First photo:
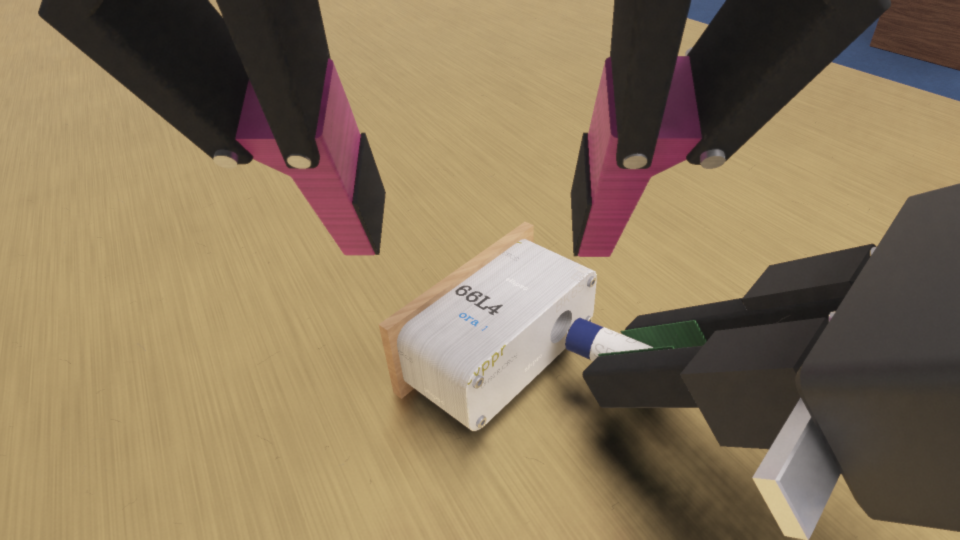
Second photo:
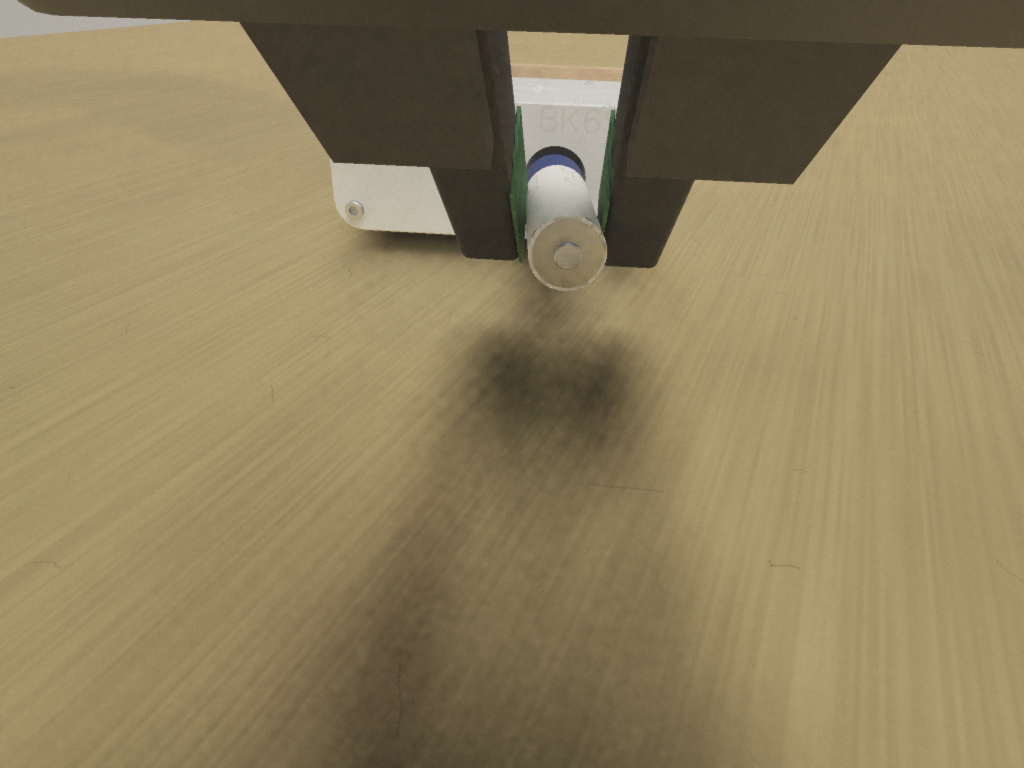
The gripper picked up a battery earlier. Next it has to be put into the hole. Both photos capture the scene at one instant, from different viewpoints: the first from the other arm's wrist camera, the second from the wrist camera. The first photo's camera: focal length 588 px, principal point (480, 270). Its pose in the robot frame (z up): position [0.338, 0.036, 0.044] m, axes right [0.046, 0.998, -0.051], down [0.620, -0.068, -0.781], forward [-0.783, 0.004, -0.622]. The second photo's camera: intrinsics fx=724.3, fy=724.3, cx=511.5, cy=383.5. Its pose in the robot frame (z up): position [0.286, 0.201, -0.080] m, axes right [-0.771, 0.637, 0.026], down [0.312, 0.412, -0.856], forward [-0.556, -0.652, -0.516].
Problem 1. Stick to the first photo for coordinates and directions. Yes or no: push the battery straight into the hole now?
No. Swing the battery's rear end 5° toward the bottom of the picture and 2° nearer to the camera, pivoting on its tip. Then push it straight in.

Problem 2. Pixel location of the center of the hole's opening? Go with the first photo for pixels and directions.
(561, 326)

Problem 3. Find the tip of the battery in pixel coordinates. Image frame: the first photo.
(573, 333)

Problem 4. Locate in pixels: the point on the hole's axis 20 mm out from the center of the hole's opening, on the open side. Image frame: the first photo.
(602, 349)

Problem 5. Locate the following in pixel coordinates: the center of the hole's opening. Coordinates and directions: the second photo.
(554, 177)

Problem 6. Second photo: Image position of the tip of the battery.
(553, 184)

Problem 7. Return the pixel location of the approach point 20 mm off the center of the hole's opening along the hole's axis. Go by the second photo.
(551, 201)

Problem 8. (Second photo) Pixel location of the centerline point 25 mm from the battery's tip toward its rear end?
(559, 214)

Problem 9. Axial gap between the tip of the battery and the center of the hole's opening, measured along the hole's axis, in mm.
6 mm

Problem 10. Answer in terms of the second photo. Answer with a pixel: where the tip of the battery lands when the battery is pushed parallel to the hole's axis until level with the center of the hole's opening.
(554, 177)

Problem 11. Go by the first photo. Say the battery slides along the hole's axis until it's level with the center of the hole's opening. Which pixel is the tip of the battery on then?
(561, 326)

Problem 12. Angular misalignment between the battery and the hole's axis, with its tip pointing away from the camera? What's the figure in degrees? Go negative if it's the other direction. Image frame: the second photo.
2

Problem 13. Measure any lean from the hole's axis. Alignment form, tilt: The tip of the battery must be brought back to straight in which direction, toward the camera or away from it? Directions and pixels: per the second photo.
The tip must be brought back 2° toward the camera.
